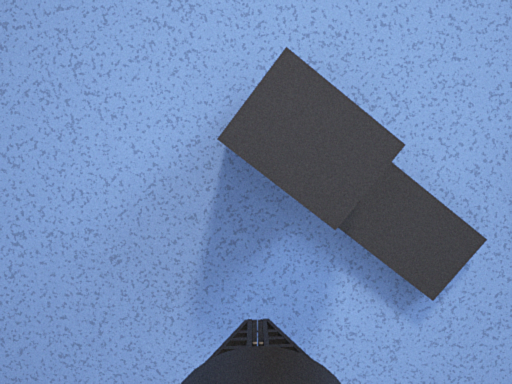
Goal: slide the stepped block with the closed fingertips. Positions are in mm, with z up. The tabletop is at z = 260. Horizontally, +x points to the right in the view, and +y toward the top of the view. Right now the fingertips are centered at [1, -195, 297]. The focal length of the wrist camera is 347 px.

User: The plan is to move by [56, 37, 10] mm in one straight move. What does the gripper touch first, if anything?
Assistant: Nothing

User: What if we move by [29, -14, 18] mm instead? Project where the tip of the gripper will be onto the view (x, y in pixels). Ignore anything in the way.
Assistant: [328, 379]

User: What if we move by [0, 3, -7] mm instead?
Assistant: [257, 313]

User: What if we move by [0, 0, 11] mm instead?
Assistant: [257, 338]

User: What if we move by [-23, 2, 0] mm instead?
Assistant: [207, 322]
